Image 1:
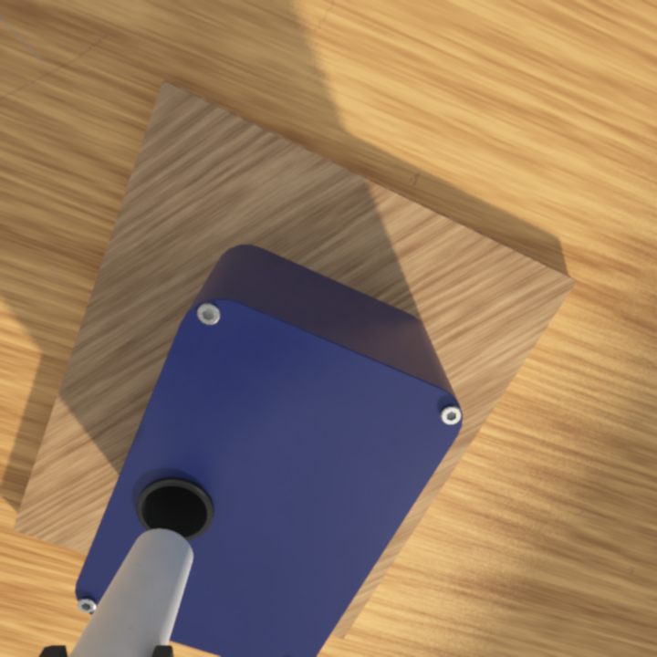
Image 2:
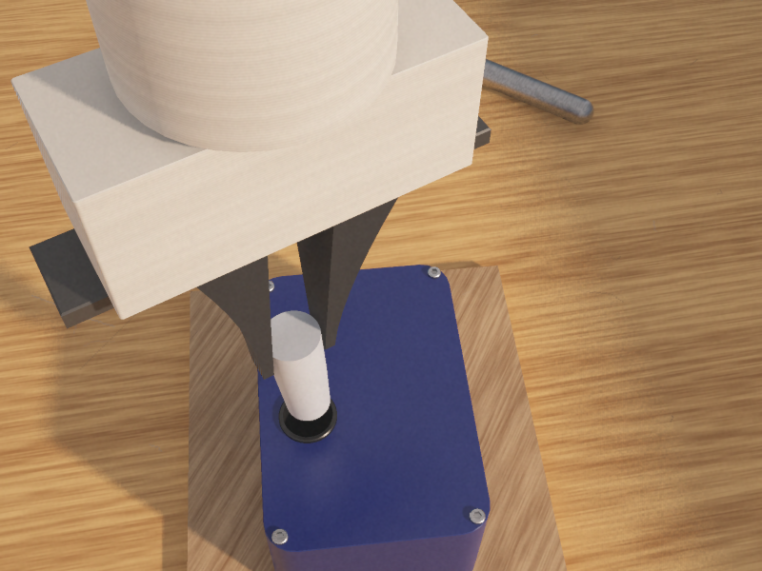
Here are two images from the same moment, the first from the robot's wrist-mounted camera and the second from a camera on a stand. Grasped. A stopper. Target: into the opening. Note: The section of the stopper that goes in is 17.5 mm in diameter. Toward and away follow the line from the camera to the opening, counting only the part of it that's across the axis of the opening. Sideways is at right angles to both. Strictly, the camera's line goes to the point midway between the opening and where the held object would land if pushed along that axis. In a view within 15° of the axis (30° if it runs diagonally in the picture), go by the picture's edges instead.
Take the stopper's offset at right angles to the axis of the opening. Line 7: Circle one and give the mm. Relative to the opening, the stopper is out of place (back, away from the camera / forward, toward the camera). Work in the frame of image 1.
Back, away from the camera, 1.7 mm
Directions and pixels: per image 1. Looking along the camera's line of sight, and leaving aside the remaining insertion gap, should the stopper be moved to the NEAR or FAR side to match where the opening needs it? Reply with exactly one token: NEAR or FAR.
NEAR
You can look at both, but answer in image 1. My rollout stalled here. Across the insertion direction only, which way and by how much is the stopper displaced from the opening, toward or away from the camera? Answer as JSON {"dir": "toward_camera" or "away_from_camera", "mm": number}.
{"dir": "away_from_camera", "mm": 1.7}
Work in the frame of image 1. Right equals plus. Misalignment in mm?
0.7 mm
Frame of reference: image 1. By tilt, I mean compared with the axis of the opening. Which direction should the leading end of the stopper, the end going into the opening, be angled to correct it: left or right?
left
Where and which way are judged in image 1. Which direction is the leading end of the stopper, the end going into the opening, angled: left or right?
right
